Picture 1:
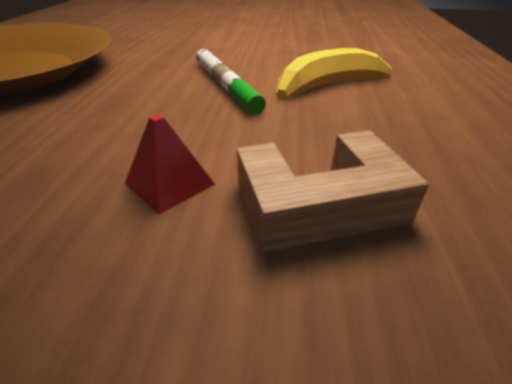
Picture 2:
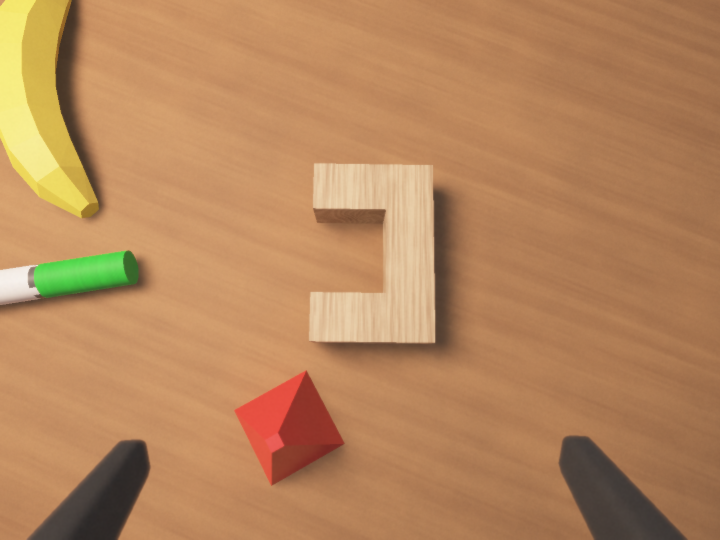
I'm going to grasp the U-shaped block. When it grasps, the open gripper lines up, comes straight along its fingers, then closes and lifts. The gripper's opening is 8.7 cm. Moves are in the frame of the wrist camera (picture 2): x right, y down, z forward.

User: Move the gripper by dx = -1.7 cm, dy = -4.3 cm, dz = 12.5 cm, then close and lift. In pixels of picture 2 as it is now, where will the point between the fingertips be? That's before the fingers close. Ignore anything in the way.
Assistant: (321, 260)

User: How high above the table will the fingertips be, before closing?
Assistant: 1.3 cm

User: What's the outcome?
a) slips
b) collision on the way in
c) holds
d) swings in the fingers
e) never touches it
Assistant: b

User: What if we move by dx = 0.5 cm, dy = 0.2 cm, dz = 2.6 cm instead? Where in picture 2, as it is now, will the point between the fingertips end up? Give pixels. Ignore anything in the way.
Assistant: (376, 422)

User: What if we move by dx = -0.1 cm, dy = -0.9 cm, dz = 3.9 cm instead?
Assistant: (353, 371)

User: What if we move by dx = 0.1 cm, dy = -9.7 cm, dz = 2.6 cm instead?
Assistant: (359, 47)
